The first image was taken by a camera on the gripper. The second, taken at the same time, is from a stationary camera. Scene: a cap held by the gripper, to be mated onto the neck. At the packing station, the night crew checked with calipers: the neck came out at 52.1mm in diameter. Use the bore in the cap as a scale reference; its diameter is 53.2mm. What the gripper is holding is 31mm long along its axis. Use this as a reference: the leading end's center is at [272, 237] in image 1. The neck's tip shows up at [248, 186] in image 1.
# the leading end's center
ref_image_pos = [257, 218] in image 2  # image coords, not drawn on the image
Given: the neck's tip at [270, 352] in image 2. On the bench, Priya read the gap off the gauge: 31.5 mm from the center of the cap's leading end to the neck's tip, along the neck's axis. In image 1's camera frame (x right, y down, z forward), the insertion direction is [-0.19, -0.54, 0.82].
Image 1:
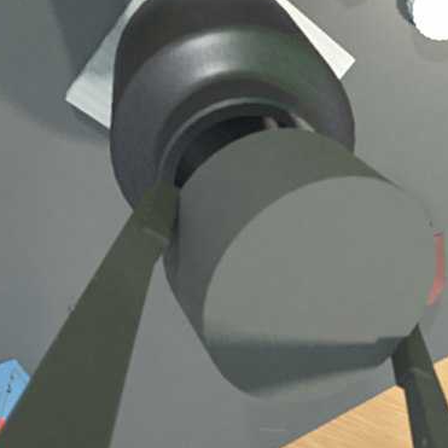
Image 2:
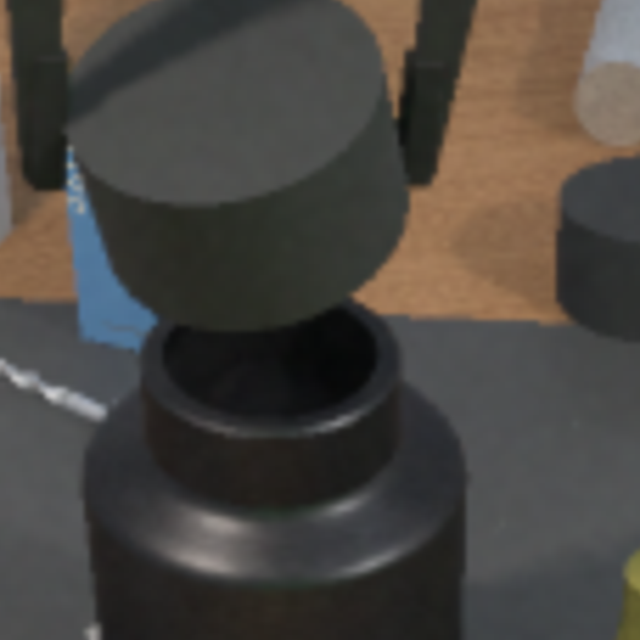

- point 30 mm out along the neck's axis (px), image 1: [263, 235]
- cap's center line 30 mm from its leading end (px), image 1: [324, 295]
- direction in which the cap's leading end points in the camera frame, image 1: [-0.42, -0.49, 0.76]
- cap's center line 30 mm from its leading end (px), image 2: [223, 93]
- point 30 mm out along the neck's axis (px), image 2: [265, 221]
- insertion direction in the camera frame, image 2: [-0.05, 0.67, 0.74]
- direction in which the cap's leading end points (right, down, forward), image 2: [0.10, 0.51, 0.85]
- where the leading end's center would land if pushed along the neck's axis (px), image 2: [263, 357]
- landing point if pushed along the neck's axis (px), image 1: [255, 186]

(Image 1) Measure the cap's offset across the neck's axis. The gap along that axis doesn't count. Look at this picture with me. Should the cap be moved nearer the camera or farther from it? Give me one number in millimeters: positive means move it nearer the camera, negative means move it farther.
+1 mm

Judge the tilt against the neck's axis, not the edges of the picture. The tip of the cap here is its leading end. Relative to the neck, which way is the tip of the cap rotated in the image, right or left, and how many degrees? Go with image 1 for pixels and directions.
Left, 13 degrees

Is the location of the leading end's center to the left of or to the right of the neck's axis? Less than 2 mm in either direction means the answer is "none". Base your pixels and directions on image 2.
none

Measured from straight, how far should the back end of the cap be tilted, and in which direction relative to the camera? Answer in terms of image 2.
10°, away from the camera

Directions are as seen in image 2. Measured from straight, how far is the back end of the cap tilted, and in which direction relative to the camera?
10°, toward the camera
